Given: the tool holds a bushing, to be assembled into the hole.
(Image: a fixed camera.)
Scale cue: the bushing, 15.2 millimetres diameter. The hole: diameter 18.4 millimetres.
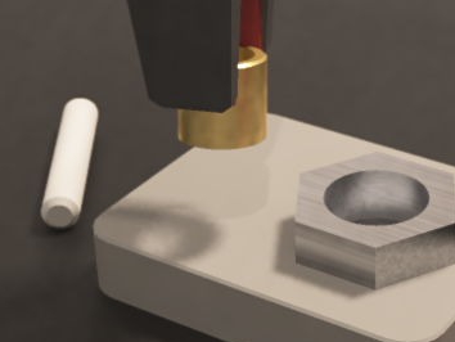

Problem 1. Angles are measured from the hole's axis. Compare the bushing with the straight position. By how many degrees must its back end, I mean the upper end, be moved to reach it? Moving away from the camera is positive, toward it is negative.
-11°

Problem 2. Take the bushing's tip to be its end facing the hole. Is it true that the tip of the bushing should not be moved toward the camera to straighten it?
Yes

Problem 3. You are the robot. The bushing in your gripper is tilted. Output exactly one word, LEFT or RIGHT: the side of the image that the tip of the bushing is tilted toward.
LEFT

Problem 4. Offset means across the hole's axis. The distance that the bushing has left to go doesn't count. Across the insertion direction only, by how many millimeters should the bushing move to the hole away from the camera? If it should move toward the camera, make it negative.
-6.5 mm

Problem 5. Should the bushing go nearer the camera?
Yes

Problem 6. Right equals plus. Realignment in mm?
26.2 mm

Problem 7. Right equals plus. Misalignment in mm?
-26.2 mm
